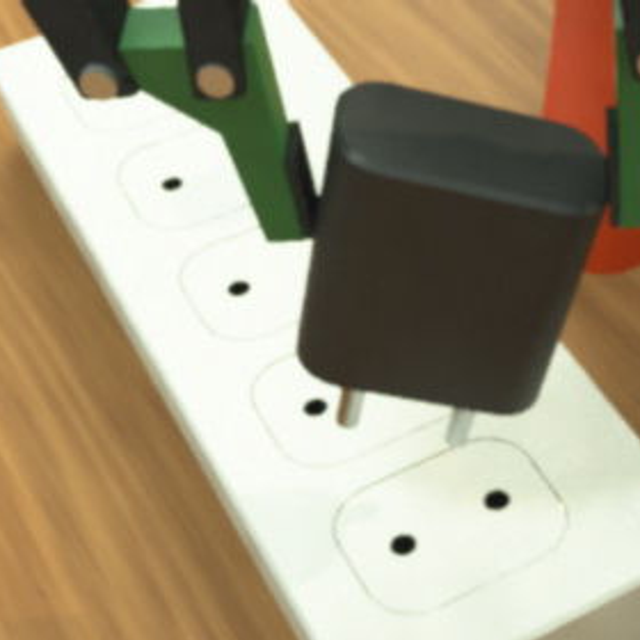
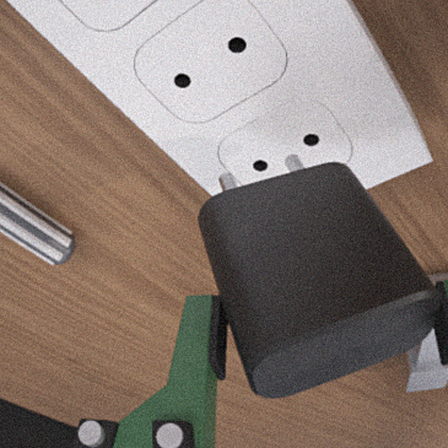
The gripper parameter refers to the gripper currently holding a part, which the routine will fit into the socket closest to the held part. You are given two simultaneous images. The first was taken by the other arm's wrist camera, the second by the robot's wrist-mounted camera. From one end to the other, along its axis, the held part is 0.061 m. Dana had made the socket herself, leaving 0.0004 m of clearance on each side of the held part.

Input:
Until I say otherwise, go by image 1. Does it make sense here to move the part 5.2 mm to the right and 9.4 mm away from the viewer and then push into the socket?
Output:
No. That move goes the wrong way. Tilt the part's tail end 18 degrees to the left, pivoting on its leading end. Turn it 29 degrees anticlockwise, as seen from its tail end. Move the part 5.2 mm to the right and 9.4 mm toward the viewer. Then guide it straight in.

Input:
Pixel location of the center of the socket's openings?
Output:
(450, 522)

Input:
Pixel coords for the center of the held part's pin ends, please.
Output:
(401, 431)

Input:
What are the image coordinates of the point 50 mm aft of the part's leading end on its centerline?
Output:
(460, 204)

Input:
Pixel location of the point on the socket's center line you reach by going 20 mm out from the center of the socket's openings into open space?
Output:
(436, 451)

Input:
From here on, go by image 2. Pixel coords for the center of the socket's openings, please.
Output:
(285, 153)

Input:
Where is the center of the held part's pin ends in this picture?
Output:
(258, 168)

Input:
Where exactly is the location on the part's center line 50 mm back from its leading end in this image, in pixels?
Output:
(328, 307)

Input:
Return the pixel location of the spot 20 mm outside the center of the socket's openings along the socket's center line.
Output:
(286, 197)

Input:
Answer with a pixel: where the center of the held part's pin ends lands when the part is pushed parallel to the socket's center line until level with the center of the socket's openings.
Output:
(260, 133)

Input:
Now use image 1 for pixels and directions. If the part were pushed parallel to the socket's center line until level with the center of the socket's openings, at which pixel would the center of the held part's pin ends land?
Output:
(414, 488)
